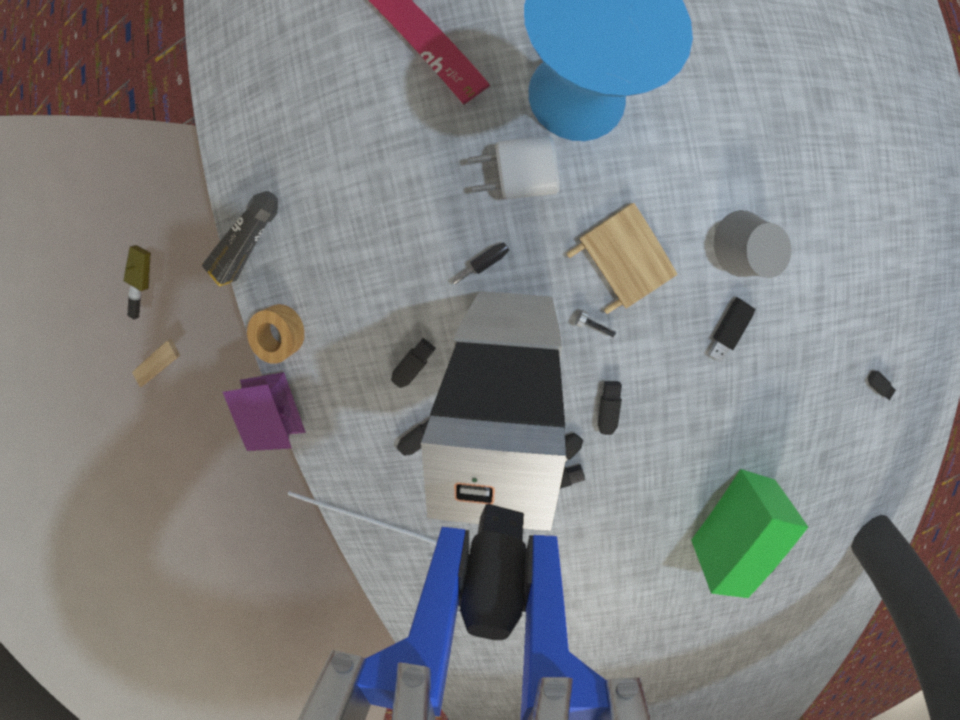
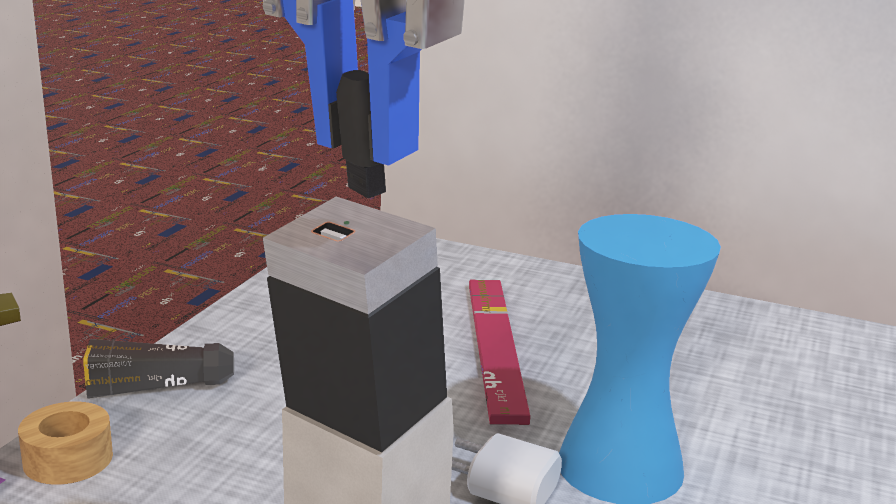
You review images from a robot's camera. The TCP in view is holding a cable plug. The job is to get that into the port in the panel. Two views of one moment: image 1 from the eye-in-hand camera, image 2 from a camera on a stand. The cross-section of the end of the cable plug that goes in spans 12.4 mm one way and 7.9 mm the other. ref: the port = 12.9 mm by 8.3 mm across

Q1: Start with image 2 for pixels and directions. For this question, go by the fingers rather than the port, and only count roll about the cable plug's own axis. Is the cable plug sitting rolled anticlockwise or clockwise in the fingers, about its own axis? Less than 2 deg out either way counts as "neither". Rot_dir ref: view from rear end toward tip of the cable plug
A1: clockwise
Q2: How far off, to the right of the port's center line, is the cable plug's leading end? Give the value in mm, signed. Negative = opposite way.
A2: 13.0
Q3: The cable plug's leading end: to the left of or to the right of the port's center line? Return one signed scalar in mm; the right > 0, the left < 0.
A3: 13.0
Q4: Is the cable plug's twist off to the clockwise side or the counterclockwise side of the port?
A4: clockwise
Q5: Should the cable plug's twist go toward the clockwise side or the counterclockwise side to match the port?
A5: counterclockwise
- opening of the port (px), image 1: (474, 493)
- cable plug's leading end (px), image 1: (501, 515)
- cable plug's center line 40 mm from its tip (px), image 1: (488, 630)
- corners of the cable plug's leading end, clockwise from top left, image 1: (486, 502), (525, 512), (516, 527), (479, 517)
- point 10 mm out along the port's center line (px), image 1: (470, 515)
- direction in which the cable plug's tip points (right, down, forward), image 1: [0.11, -0.48, 0.87]
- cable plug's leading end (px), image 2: (367, 189)
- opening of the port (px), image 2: (333, 231)
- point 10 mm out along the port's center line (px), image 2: (330, 205)
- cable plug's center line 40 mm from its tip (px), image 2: (357, 77)
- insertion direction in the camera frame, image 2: [0.05, 0.87, 0.49]
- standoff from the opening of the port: 15.4 mm
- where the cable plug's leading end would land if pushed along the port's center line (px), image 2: (370, 229)
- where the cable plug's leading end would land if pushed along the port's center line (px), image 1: (505, 480)
